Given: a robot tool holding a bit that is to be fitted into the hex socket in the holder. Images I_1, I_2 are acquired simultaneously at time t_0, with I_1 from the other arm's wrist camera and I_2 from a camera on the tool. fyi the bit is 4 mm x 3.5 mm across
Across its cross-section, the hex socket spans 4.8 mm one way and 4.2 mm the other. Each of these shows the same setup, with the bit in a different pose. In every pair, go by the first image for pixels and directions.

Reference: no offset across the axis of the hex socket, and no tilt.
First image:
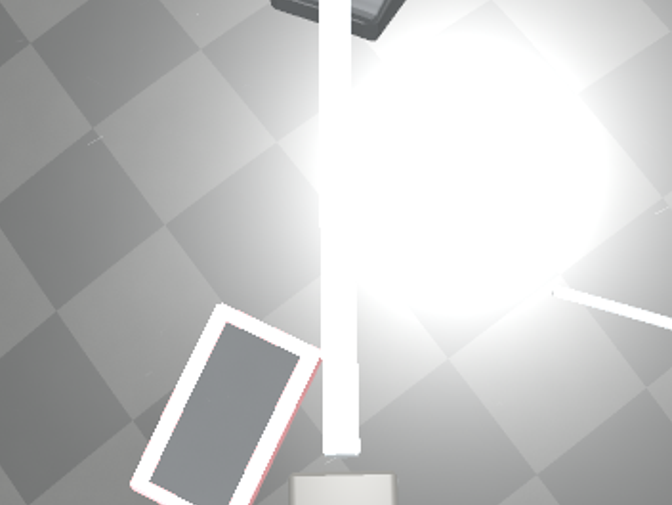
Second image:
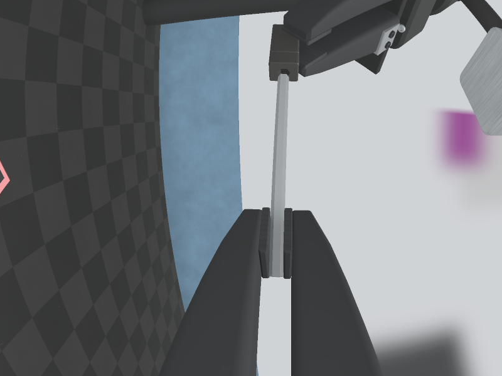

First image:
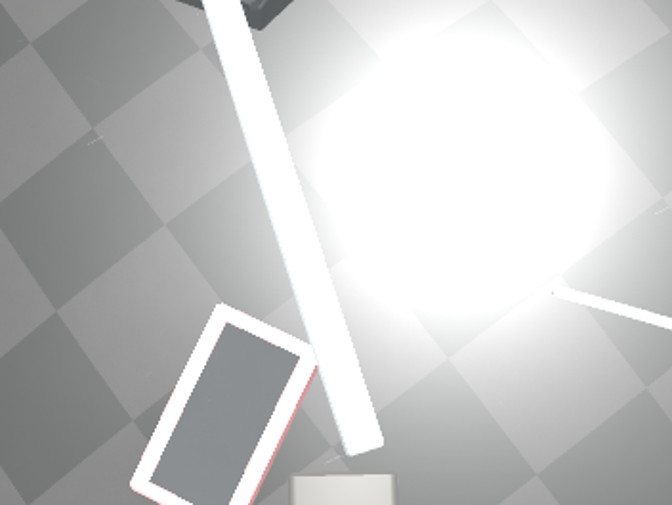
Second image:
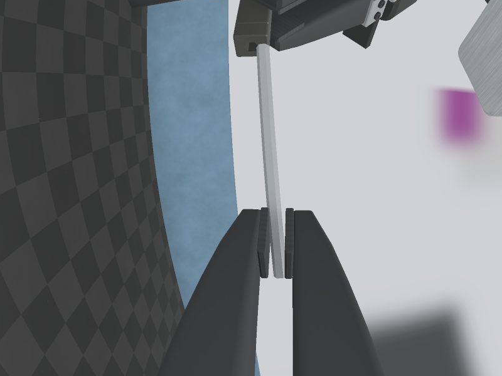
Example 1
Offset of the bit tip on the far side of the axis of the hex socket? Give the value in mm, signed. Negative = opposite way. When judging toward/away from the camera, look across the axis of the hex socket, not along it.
-3.9
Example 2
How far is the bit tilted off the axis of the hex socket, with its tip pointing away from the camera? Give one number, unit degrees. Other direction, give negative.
5
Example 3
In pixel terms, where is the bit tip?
[365, 451]

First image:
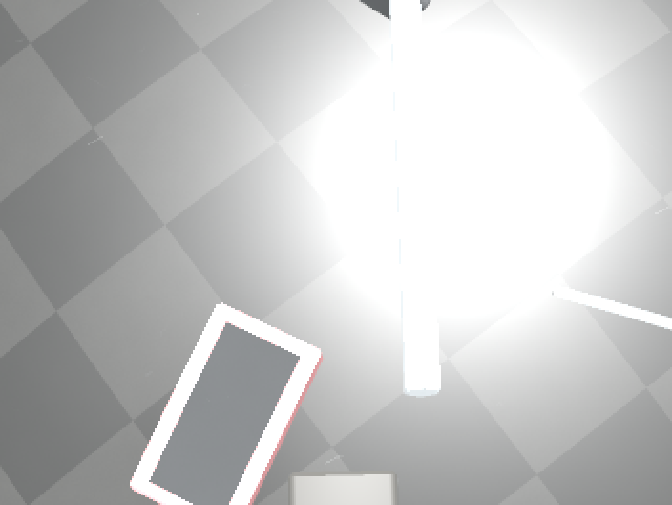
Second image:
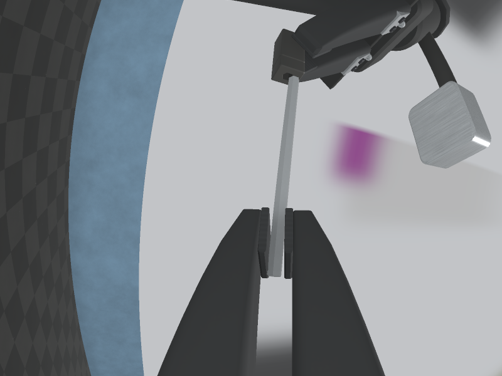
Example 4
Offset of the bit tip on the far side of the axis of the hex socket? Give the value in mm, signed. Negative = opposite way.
1.1
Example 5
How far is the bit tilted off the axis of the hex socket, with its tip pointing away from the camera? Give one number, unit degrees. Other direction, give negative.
-4
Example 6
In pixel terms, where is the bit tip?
[422, 392]

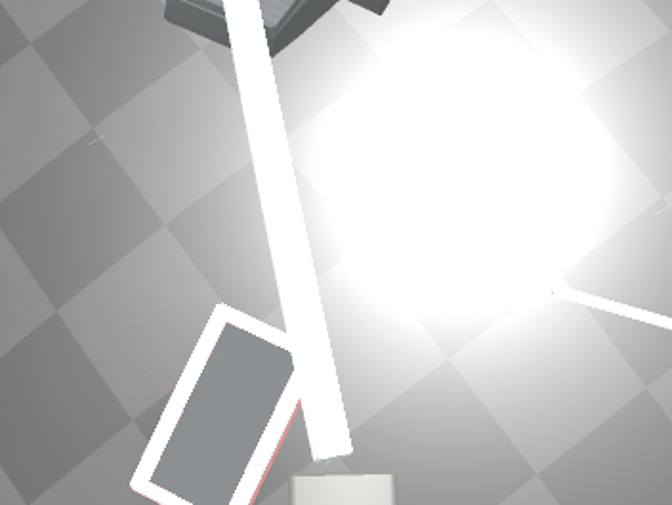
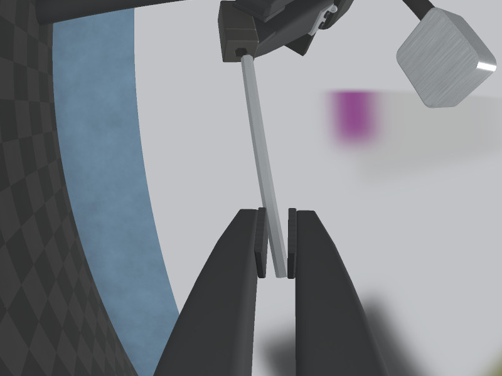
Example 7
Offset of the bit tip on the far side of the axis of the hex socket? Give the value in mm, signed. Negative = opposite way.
-2.0
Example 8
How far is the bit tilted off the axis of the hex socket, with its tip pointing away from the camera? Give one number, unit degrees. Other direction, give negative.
0
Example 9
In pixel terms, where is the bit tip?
[333, 458]
